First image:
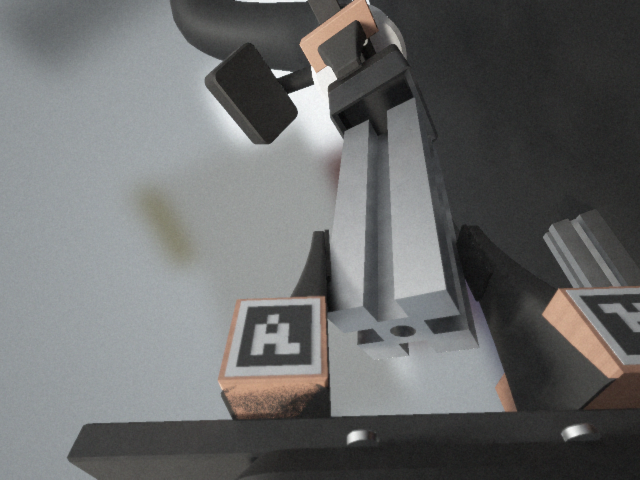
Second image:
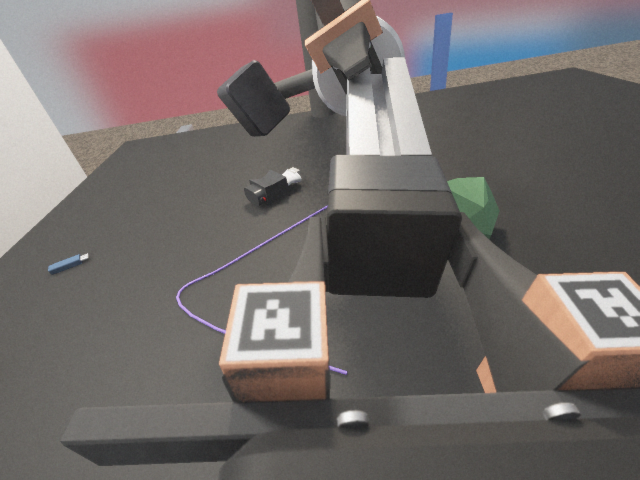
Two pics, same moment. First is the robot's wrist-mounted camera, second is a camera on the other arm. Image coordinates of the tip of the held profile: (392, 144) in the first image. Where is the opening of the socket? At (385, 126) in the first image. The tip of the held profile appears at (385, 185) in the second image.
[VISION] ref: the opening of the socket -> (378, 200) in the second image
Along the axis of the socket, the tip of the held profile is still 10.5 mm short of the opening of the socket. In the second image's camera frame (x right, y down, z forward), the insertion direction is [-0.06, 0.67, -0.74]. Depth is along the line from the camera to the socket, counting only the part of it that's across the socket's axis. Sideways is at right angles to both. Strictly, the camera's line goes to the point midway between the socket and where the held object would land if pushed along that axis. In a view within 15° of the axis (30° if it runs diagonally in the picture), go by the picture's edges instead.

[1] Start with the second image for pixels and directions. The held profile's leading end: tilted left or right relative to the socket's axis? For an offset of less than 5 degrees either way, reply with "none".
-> none
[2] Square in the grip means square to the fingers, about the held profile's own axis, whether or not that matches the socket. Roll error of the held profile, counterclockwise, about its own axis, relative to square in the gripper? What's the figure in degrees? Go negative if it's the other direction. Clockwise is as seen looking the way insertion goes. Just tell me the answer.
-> 30
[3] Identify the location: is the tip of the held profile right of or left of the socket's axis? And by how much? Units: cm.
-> 0.3 cm right
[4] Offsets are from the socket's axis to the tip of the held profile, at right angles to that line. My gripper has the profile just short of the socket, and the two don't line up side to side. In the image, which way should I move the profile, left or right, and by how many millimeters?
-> Left, 3 mm
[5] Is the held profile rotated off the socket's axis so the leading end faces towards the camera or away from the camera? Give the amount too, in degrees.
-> 8 degrees away
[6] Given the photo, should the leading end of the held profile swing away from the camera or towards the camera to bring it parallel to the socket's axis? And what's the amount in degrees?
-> 8 degrees towards
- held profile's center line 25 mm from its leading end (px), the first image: (394, 181)
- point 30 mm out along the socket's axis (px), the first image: (397, 163)
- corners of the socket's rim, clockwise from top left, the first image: (337, 116), (405, 75), (430, 136), (369, 168)
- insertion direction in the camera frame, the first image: [-0.02, -0.71, 0.71]
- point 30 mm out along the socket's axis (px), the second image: (373, 161)
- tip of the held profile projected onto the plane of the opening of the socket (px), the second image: (387, 200)
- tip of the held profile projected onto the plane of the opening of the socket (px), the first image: (388, 132)
